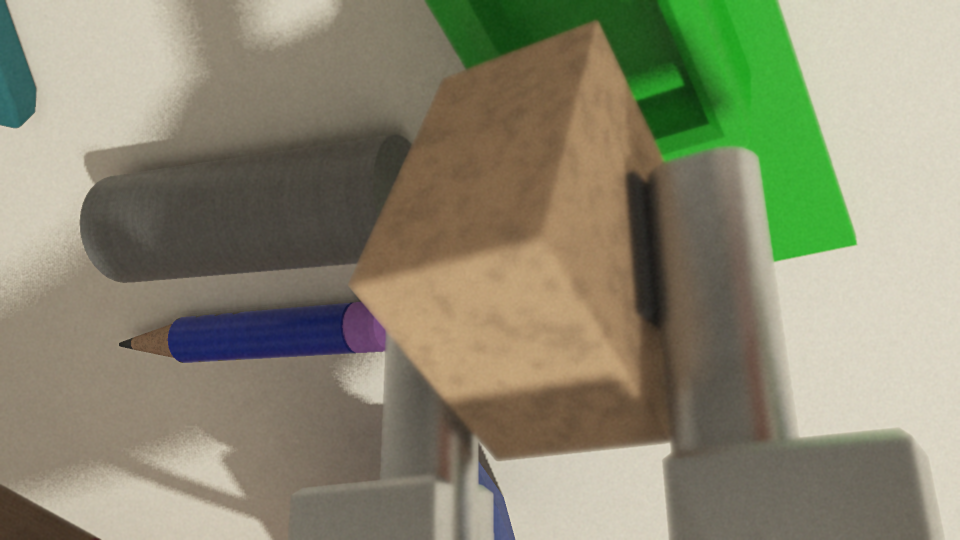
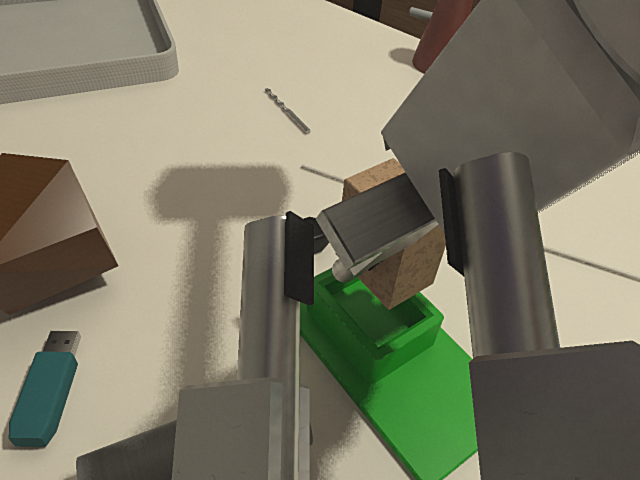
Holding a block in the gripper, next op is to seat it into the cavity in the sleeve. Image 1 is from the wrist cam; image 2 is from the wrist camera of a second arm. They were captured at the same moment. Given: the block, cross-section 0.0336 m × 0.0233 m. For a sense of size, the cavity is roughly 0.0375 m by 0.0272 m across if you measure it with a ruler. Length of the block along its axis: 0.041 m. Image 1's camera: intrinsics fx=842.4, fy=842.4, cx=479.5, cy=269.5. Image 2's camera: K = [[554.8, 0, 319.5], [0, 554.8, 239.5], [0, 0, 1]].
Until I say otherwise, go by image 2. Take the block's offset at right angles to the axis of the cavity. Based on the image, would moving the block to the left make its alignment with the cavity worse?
No

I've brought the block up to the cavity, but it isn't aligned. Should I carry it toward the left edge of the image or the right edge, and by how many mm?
The left edge, 0.7 mm

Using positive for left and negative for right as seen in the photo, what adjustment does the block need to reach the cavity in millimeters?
+0.7 mm

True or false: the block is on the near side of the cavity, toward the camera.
True

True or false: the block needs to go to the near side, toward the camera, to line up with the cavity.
False
